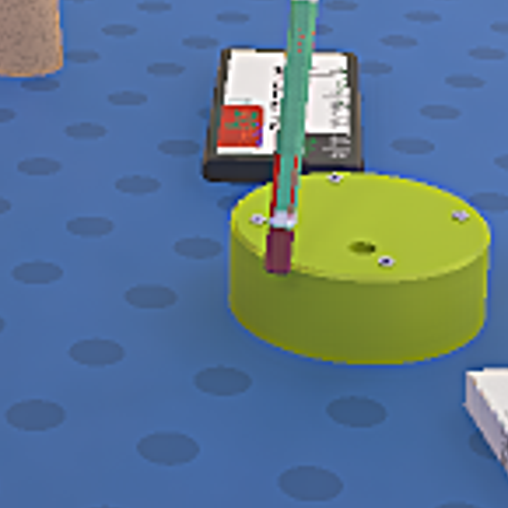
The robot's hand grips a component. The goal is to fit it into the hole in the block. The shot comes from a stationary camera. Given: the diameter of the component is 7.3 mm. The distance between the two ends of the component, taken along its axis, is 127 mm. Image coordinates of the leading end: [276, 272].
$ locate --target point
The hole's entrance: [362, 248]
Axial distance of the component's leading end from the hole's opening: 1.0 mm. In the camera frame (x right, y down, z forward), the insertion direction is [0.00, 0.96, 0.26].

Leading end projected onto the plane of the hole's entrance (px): [276, 276]
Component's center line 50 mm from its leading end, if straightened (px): [281, 101]

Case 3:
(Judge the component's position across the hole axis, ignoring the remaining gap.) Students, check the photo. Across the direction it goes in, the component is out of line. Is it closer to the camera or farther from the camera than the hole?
Closer

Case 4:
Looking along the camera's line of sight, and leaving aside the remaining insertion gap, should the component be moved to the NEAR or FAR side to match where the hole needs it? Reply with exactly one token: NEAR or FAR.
FAR

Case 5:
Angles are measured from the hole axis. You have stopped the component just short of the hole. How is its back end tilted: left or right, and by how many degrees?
Right, 4°

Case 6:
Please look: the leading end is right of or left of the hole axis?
Left

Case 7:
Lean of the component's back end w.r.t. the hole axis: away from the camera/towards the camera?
Away
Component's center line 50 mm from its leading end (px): [295, 91]
